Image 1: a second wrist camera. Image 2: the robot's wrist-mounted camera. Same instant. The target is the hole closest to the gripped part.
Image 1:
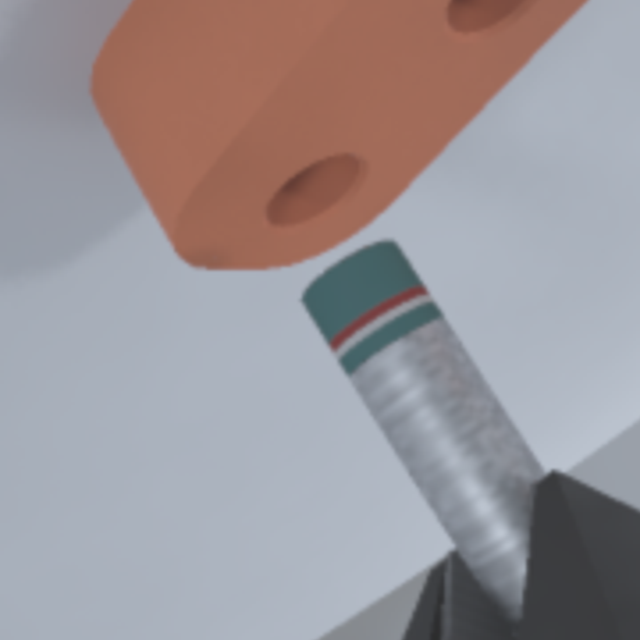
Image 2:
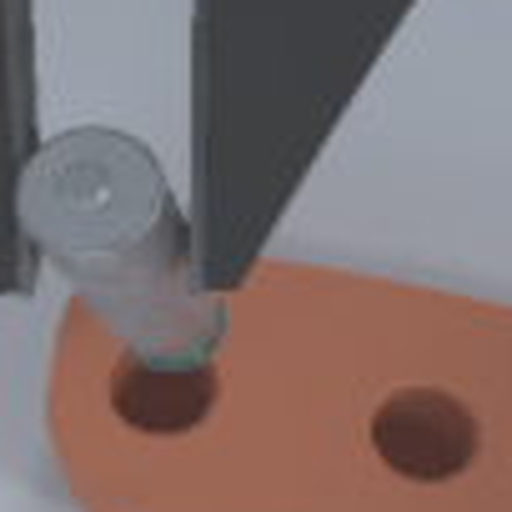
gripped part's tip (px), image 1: (347, 269)
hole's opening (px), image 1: (316, 195)
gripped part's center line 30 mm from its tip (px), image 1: (523, 544)
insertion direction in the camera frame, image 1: [-0.55, -0.76, 0.34]
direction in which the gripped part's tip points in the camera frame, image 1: [-0.54, -0.82, 0.18]
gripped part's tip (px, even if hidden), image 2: (171, 323)
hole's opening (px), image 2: (161, 385)
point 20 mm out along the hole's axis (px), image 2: (158, 324)
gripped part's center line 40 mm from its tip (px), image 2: (97, 205)
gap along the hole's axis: 10 mm
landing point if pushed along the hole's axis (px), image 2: (172, 354)
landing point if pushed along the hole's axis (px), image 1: (294, 190)

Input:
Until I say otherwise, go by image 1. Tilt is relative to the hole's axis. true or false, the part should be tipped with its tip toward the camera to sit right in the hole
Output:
false

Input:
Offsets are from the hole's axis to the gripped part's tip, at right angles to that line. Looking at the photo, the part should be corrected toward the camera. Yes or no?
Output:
No

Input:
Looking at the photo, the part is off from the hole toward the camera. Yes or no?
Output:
Yes
